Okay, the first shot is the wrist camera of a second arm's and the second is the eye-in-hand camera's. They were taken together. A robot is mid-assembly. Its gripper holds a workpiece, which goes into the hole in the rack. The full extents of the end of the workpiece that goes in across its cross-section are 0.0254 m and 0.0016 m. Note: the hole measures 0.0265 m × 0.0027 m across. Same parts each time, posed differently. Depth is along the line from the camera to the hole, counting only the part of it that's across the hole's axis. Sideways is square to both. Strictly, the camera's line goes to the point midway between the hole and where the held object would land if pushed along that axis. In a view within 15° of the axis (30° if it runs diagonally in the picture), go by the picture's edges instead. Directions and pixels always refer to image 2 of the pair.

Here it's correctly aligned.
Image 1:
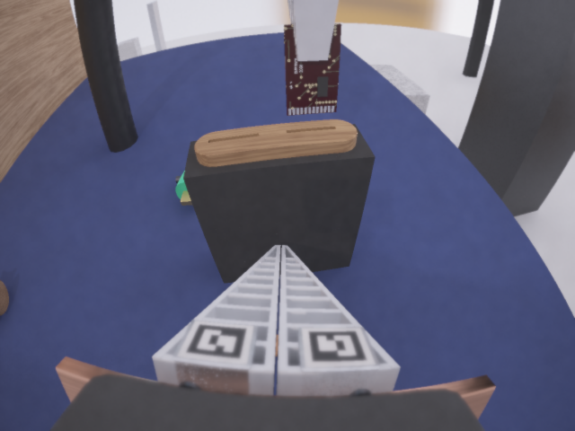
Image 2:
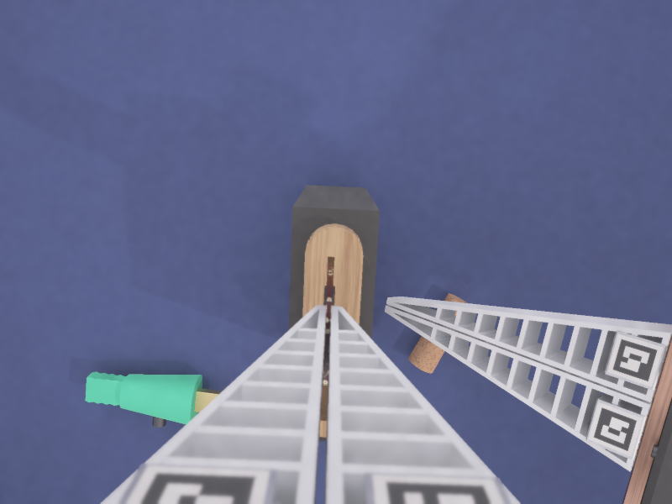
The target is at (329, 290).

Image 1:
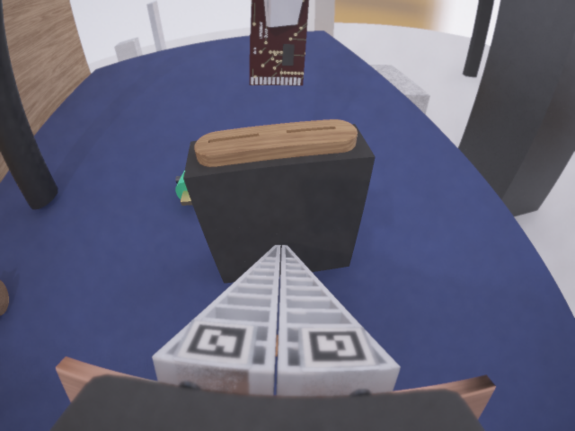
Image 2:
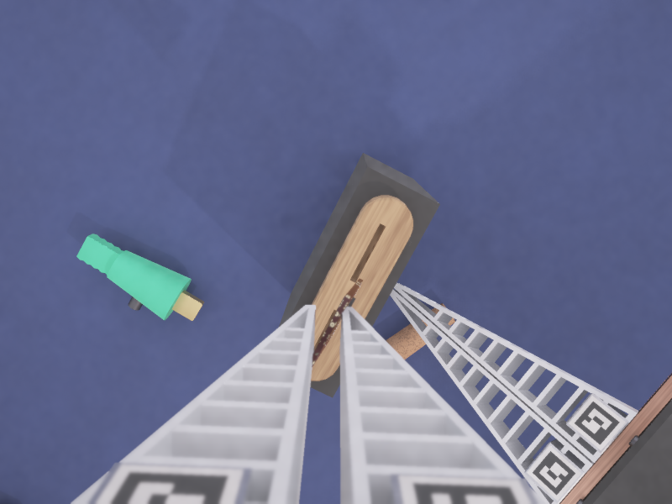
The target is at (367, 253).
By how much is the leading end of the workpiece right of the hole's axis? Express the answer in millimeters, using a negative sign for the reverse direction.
-9.4
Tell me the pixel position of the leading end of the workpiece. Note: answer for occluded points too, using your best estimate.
(344, 309)
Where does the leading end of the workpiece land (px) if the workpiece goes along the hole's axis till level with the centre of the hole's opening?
(345, 288)

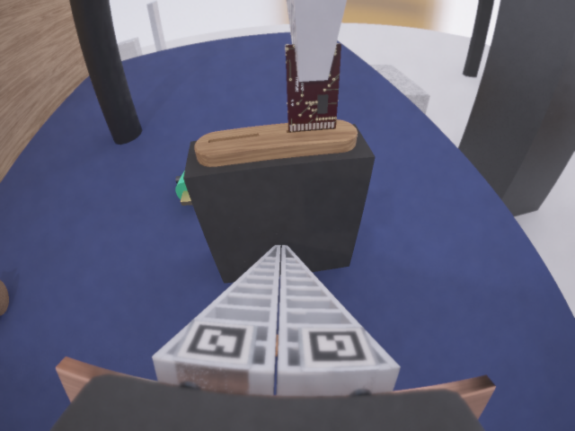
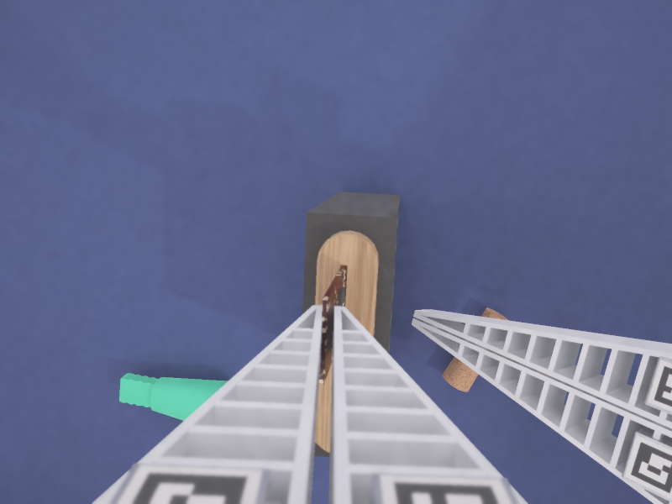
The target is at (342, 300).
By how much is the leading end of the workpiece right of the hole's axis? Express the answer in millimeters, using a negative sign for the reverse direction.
-0.2
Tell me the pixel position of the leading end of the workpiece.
(341, 299)
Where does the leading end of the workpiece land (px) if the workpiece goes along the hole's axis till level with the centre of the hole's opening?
(341, 299)

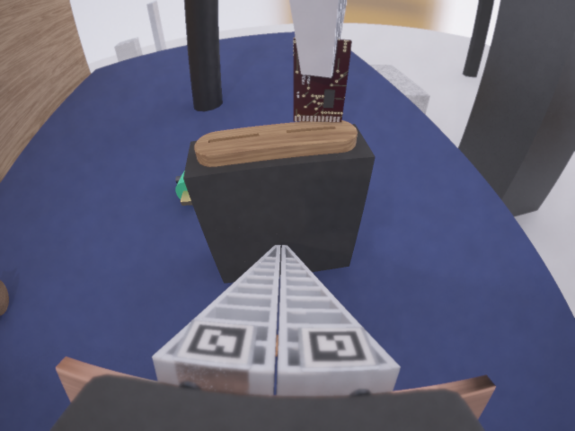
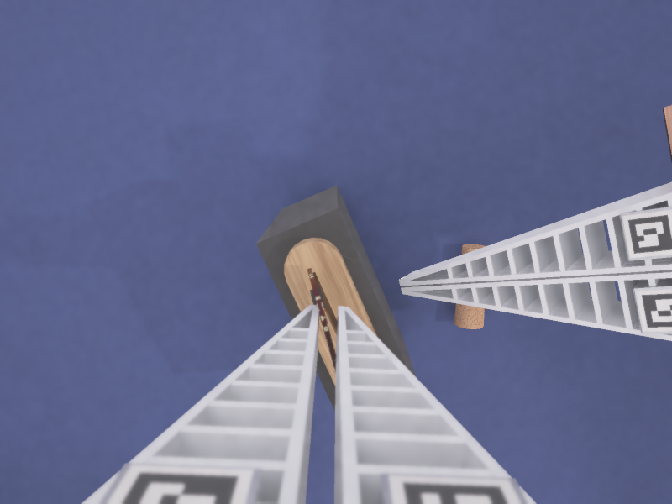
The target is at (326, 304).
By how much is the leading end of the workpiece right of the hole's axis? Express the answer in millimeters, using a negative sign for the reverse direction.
-3.1
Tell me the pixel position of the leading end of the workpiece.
(317, 301)
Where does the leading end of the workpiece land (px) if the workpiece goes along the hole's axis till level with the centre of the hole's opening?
(318, 298)

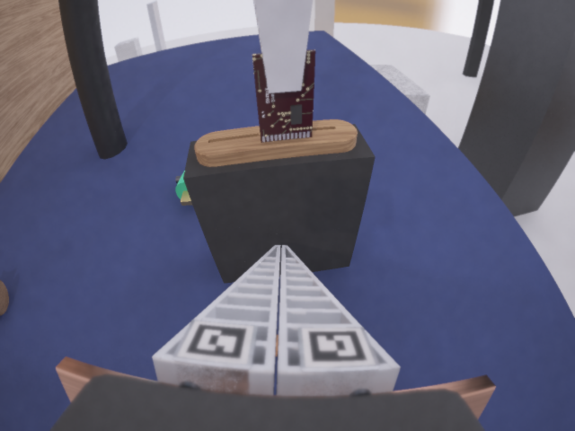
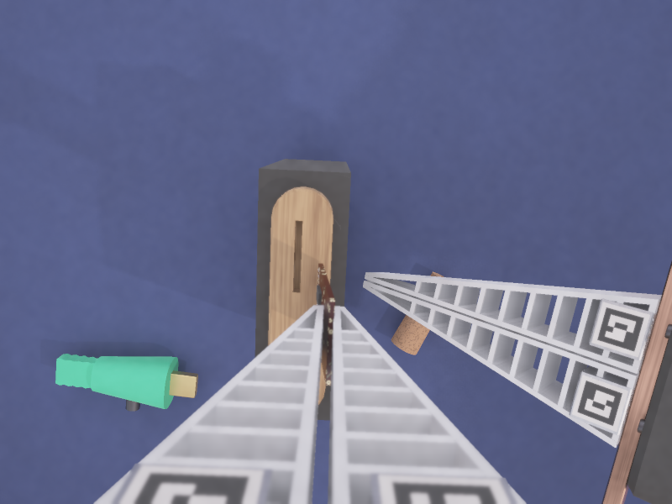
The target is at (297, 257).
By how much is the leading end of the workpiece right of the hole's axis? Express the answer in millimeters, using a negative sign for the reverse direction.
7.6
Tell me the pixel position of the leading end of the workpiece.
(319, 297)
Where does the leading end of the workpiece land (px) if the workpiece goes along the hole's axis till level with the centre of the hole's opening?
(319, 296)

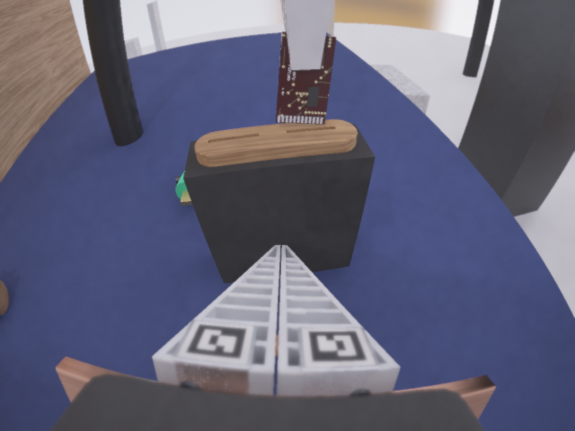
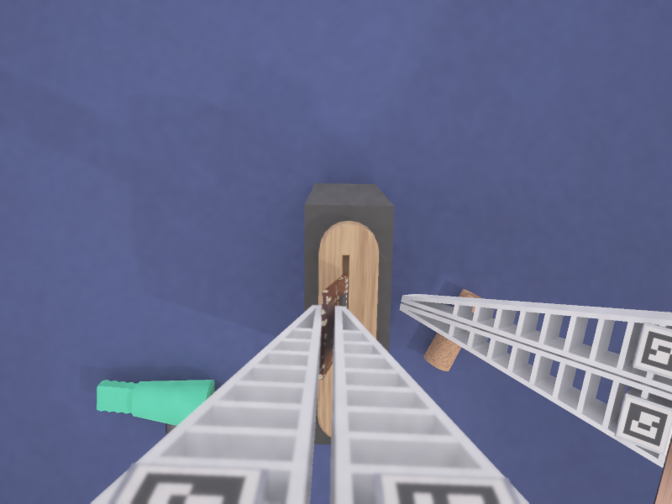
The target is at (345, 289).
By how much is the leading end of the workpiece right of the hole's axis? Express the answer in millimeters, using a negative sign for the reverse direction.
-0.8
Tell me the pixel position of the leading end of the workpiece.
(344, 308)
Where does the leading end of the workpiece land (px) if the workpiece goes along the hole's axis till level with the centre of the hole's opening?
(343, 304)
